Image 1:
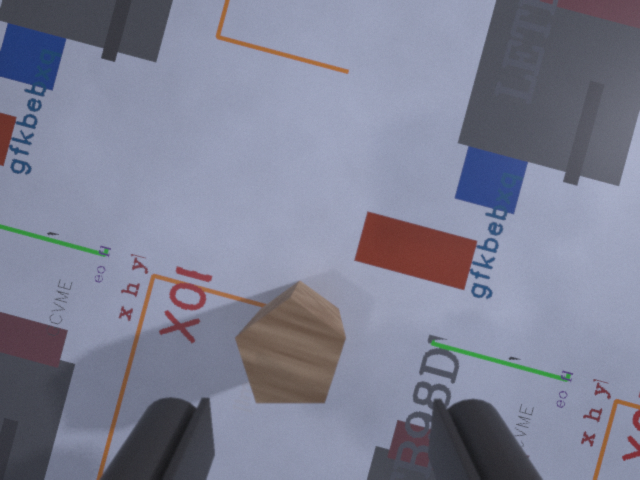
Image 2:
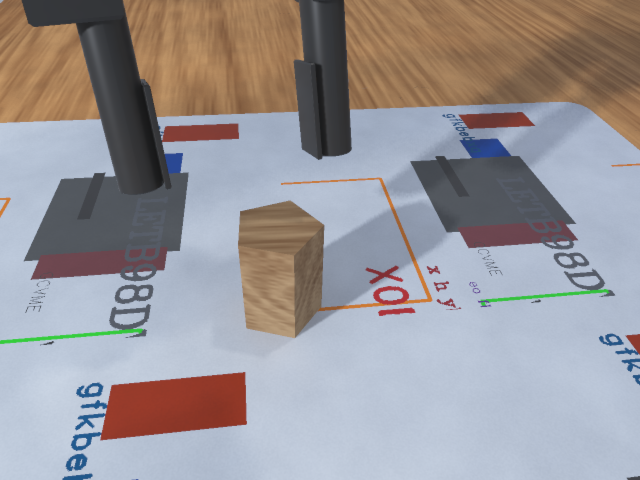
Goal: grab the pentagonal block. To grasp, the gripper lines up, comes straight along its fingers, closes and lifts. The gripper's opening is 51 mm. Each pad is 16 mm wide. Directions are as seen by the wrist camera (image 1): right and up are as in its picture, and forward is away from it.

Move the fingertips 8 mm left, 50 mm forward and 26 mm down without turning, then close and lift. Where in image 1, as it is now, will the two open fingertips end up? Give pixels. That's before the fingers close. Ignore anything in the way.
(233, 422) and (367, 422)

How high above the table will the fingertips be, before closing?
17 mm

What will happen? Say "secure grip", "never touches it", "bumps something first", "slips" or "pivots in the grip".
never touches it

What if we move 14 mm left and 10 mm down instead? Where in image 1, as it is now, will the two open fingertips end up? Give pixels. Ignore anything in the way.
(154, 466) and (370, 467)

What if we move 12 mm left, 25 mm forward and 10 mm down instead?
(198, 413) and (363, 414)

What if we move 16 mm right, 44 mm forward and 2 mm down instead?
(295, 366) and (436, 366)
